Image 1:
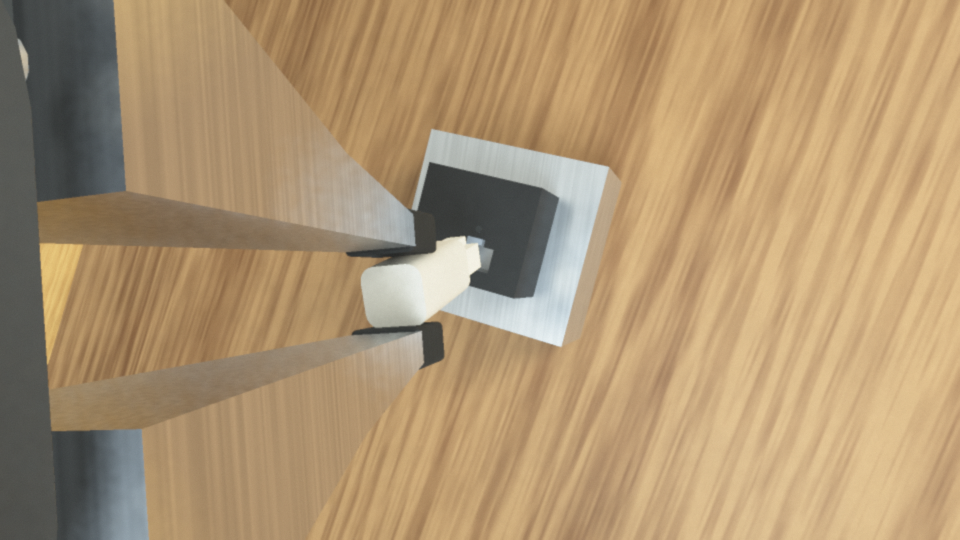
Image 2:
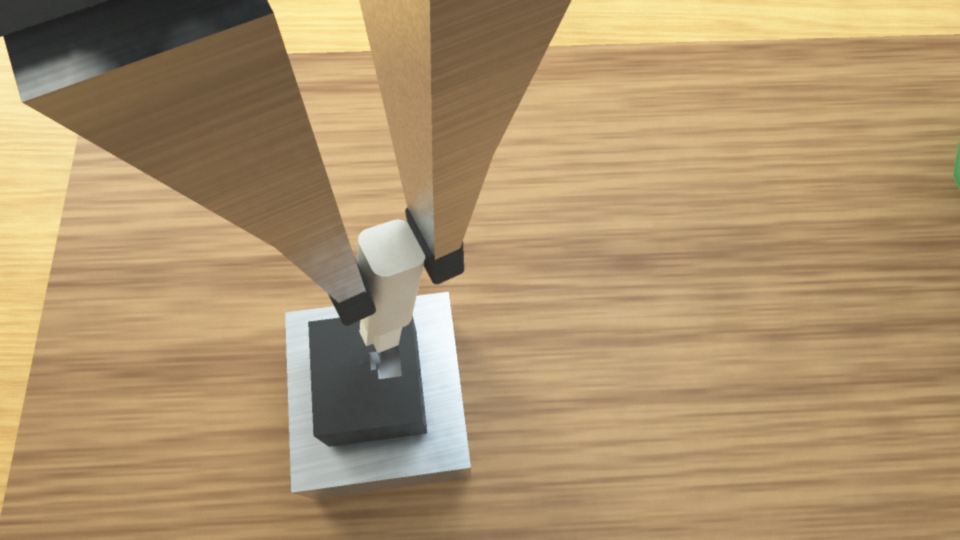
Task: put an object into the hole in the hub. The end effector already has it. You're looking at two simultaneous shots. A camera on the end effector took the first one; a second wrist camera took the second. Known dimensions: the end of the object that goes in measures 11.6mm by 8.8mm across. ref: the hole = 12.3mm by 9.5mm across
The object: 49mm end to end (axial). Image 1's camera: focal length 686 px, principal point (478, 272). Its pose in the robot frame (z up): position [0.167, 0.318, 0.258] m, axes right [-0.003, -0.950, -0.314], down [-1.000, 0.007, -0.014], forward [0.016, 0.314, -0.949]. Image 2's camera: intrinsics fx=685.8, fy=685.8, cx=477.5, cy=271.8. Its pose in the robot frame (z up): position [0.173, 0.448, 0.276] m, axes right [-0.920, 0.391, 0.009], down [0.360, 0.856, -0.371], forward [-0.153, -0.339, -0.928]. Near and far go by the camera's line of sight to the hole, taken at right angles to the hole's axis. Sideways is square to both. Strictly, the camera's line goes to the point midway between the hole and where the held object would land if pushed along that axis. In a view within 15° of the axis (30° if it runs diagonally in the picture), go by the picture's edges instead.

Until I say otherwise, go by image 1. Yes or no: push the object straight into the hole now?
No. Swing the object's back end 12 deg up in the image and 5 deg away from the camera, pivoting on its tip. Turn it 19 deg clockwise, as seen from its back end. Shift the object 3.0 mm away from the camera. Then guide it straight in.
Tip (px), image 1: (459, 256)
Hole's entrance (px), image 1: (471, 256)
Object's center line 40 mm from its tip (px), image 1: (408, 287)
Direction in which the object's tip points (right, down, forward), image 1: [0.25, -0.19, 0.95]
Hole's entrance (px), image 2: (388, 358)
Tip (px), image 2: (380, 332)
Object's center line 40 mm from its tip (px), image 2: (389, 266)
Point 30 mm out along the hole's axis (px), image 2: (376, 331)
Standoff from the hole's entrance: 19.2 mm
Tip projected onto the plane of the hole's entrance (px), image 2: (387, 349)
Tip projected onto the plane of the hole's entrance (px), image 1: (480, 258)
